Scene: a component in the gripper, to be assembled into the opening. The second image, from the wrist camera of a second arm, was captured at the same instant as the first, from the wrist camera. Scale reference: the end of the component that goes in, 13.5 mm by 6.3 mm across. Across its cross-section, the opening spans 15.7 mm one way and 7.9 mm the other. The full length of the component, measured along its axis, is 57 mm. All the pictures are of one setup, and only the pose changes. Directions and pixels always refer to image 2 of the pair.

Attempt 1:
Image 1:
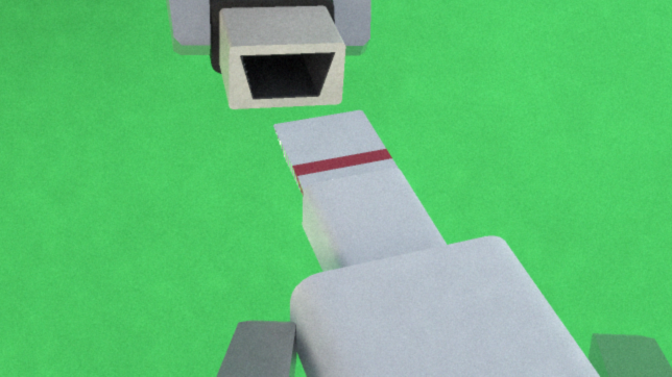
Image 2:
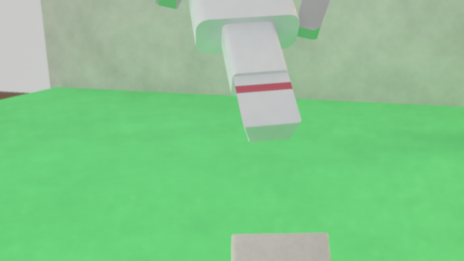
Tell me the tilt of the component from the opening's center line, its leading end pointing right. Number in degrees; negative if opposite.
+8

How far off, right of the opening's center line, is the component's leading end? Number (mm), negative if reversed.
+0.2

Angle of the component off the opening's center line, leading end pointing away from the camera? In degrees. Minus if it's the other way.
-5
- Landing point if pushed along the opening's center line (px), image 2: (278, 237)

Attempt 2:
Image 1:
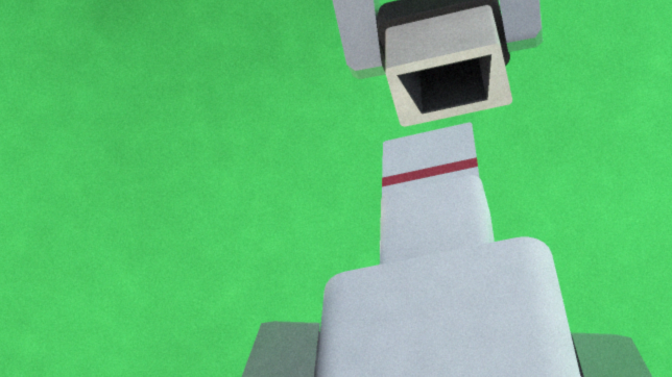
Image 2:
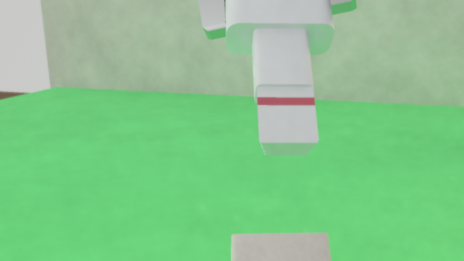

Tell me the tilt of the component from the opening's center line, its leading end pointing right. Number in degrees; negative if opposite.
0

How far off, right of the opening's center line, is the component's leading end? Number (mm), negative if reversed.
+3.7

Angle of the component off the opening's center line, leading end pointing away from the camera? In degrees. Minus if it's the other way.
0
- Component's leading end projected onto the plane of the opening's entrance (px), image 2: (294, 239)

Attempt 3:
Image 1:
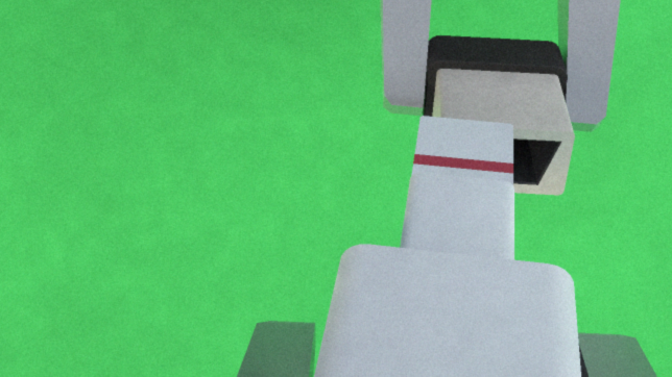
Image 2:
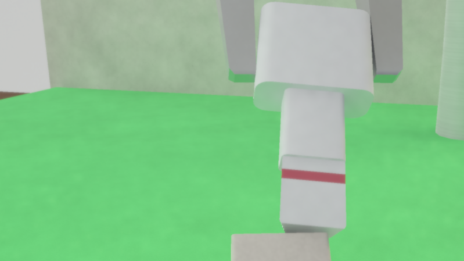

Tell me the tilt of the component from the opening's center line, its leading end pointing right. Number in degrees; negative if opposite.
-6

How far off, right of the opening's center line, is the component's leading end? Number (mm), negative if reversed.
+7.0
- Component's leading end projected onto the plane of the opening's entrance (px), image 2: (310, 234)

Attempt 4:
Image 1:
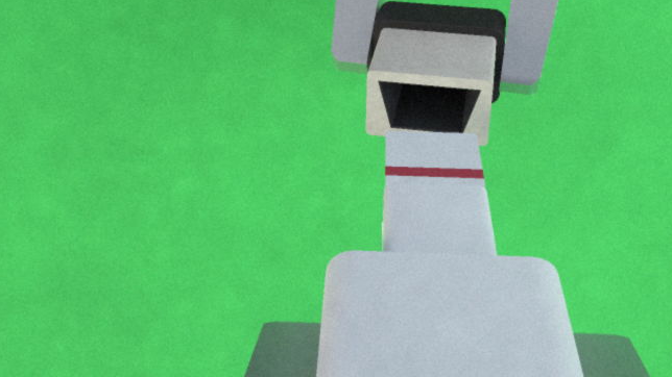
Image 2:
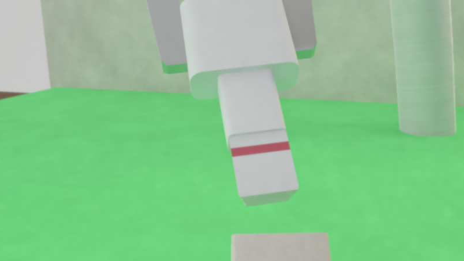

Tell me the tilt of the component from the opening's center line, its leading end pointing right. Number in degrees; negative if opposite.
+7

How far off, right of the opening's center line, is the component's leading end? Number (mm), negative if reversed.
-1.4

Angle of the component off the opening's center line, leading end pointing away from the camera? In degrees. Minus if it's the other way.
+1
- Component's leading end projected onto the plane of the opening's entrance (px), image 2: (271, 244)
